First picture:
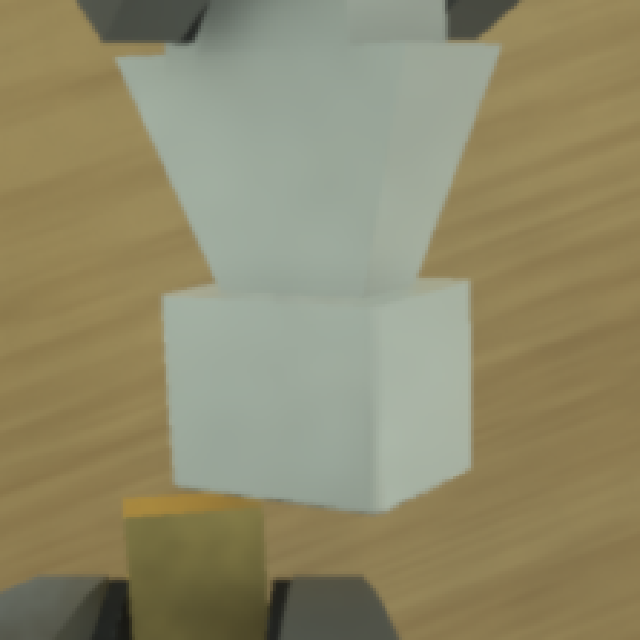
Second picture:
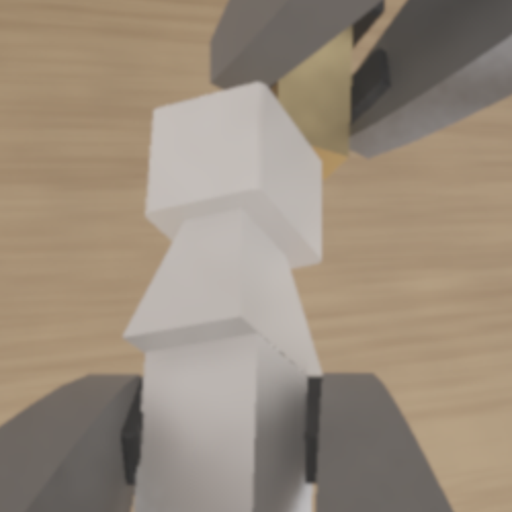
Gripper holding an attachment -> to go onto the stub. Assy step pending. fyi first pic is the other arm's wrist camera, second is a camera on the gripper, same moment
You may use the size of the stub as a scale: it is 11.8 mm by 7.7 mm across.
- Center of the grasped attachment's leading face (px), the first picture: (324, 477)
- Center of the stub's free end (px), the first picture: (191, 502)
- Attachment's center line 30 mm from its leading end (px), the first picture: (310, 113)
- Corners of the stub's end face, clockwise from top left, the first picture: (122, 498), (253, 489), (263, 507), (124, 517)
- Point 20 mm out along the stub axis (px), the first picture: (177, 271)
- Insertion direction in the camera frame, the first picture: [0.03, 0.97, 0.23]
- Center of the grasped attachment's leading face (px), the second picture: (241, 137)
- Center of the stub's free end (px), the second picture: (301, 158)
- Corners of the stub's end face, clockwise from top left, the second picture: (275, 135), (348, 157), (325, 180), (254, 159)
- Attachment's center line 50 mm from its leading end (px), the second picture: (227, 483)
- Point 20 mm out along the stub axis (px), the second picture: (295, 281)
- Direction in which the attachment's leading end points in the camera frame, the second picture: [-0.01, -0.93, 0.38]
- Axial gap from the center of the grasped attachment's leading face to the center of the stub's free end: 0.23 cm
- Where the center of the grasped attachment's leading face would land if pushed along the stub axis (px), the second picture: (242, 123)
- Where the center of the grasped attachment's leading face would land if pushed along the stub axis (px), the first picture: (325, 503)

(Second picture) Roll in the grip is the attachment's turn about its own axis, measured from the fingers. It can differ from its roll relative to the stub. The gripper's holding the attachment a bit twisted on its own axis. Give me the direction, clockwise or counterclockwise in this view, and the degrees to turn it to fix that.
Clockwise, 22°

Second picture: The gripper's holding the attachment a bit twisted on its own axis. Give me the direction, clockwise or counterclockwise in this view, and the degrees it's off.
Counterclockwise, 22°

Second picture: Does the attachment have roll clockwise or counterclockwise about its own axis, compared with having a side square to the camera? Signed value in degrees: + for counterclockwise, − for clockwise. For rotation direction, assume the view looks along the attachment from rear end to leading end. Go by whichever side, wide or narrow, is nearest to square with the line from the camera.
28

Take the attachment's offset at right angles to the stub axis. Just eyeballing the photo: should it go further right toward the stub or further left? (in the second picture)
It should go further right.

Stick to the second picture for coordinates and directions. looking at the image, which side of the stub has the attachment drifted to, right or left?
left

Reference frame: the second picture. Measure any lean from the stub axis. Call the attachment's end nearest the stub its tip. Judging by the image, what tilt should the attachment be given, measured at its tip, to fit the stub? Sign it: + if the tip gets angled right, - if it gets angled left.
2°

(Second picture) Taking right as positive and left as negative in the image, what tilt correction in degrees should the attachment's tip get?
2°

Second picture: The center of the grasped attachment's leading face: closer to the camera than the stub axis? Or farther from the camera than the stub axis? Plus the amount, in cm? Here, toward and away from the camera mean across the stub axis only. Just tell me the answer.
Closer, 0.81 cm

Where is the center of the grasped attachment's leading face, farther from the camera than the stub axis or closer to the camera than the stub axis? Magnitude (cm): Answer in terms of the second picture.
Closer, 0.81 cm

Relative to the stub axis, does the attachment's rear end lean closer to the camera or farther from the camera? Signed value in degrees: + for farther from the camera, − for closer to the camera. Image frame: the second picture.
-3

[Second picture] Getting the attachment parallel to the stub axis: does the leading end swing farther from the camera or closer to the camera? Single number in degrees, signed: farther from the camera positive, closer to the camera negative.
-3

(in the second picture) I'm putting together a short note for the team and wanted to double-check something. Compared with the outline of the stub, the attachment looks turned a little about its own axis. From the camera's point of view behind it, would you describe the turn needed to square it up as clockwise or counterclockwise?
Counterclockwise

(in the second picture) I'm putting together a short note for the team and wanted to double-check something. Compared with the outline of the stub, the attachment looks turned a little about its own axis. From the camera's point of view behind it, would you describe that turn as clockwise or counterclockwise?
Clockwise
